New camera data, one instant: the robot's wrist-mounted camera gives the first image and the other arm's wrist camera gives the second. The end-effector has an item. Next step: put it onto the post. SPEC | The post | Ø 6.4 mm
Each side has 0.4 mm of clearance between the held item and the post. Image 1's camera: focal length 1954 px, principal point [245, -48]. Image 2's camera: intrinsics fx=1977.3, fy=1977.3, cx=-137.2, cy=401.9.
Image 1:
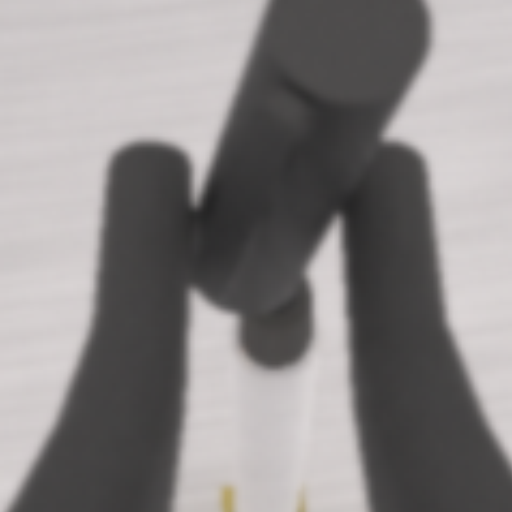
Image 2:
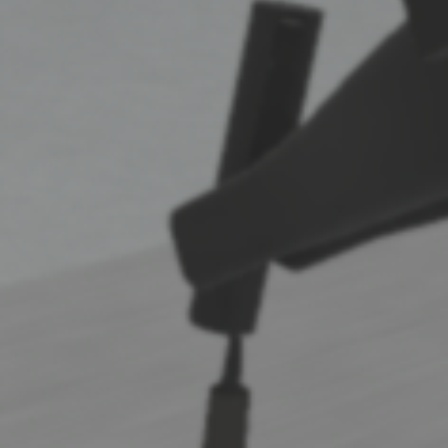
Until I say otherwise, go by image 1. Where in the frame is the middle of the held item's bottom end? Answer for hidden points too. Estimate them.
[243, 255]
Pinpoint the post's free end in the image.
[278, 265]
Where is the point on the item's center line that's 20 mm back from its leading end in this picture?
[283, 167]
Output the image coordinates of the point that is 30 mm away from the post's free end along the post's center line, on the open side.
[286, 125]
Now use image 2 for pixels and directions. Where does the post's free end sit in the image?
[235, 337]
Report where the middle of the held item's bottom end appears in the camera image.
[220, 326]
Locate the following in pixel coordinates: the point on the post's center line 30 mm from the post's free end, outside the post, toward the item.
[257, 126]
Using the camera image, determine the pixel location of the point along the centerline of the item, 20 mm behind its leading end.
[250, 185]
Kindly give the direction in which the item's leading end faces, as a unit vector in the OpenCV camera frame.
[-0.14, 0.93, 0.33]
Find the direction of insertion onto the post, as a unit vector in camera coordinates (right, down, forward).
[-0.02, 0.92, 0.39]
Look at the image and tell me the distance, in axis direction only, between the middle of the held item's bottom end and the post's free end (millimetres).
2
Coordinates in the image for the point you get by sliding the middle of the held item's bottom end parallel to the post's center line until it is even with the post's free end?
[219, 340]
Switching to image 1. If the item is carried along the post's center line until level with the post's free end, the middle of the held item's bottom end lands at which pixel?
[243, 263]
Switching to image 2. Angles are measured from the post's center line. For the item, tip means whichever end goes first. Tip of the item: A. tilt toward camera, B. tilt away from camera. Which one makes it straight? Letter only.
B
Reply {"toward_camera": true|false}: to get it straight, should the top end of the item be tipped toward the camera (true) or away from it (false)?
{"toward_camera": true}
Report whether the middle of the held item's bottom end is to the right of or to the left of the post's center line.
Left
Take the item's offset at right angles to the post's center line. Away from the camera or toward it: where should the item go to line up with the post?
Away from it
